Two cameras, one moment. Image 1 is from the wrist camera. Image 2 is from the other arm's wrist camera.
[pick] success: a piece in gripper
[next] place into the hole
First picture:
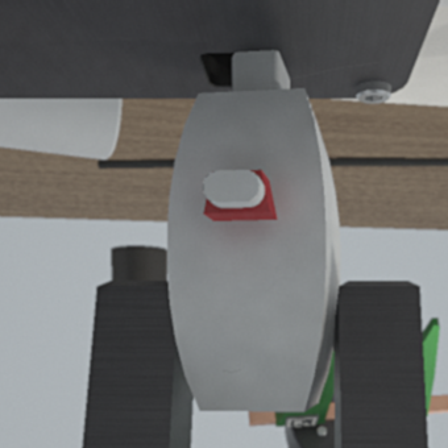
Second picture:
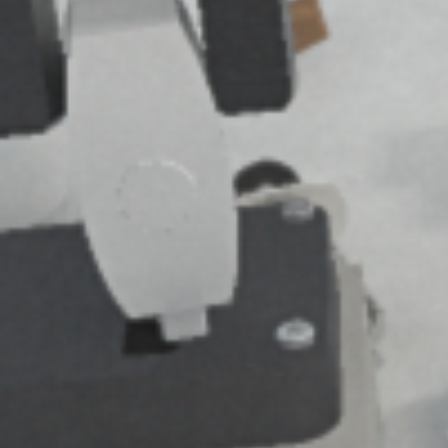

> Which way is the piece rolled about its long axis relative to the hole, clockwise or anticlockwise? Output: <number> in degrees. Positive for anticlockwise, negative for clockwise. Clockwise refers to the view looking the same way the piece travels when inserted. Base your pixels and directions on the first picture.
8

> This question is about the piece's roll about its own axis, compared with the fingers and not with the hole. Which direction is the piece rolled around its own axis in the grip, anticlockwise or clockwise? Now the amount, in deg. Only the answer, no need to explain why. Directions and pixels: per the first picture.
8° anticlockwise

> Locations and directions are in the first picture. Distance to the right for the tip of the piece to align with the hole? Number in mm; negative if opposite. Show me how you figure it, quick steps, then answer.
Tip at (262, 66), hole at (232, 71)
Gap along the axis ≈ 0.1 mm
Pushed straight in, it lands at (262, 65)
Its miss has a component of 29.8 px to the right
Scale that way ≈ 6.34 px/mm
Offset = 29.8 / 6.34 = 4.7 mm
So: -4.7

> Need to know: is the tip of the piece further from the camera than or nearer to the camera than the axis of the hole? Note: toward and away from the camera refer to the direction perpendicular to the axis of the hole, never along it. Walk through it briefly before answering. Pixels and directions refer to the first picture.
The first picture: tip at (262, 66), hole at (232, 71)
The second picture: tip at (184, 320), hole at (152, 331)
Let g be the gap along the axis, d the offset away from the first picture's camera, and s the offset to the right in the first picture
s ≈ 4.7 mm
In the first picture it looks -0.9 mm out along the axis: 0.93 g + 0.36 d - 0.01 s = -0.9
In the second picture it looks 0.8 mm out along the axis: 0.87 g - 0.48 d - 0.12 s = 0.8
Solving: g = 0.1 mm, d = -2.6 mm
So: nearer
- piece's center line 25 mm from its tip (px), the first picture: (262, 226)
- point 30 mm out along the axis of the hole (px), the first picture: (232, 259)
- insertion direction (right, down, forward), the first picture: [0.00, -1.00, -0.01]
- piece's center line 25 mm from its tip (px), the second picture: (156, 183)
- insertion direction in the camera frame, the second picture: [0.06, 0.83, 0.55]
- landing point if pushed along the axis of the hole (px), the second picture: (184, 321)

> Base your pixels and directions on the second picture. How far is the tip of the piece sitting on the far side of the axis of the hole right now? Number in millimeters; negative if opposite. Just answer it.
1.4

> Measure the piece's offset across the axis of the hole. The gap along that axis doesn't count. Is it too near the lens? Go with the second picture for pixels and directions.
No
